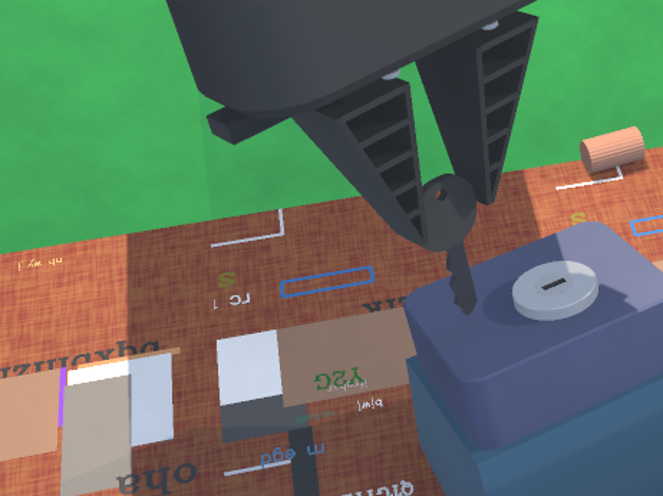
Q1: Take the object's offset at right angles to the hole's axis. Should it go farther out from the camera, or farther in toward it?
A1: Farther out from the camera, 18 mm.

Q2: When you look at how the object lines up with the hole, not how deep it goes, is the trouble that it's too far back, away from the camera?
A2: No

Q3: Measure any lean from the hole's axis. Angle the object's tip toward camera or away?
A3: toward

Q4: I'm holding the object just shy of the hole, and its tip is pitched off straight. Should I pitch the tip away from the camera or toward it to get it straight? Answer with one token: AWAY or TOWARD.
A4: TOWARD

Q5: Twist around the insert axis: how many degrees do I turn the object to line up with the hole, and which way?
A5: 17°, clockwise

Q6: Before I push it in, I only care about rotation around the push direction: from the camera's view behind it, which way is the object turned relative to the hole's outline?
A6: Counterclockwise

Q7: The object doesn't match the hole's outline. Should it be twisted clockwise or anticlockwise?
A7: clockwise

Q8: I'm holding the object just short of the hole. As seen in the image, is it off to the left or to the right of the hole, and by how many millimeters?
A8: To the left, 30 mm

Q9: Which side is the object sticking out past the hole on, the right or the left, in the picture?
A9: left
